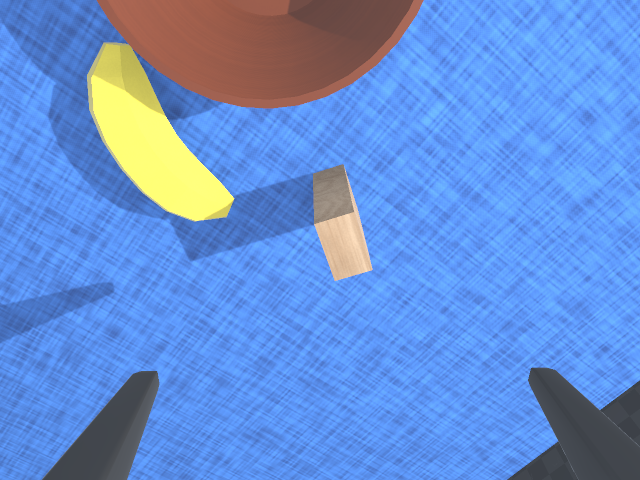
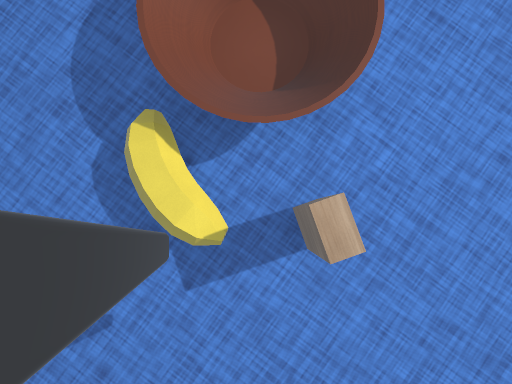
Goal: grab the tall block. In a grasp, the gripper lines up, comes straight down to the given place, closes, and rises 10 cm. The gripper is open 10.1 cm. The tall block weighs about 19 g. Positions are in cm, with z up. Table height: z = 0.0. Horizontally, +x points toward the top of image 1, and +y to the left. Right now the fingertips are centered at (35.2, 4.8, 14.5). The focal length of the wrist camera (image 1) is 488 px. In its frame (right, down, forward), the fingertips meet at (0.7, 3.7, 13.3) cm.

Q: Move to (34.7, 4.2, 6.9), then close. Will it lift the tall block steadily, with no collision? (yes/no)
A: no

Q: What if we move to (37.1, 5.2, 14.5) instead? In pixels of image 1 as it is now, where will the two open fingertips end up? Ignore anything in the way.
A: (130, 320) and (526, 317)

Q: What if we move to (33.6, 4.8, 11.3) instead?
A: (190, 349) and (483, 347)
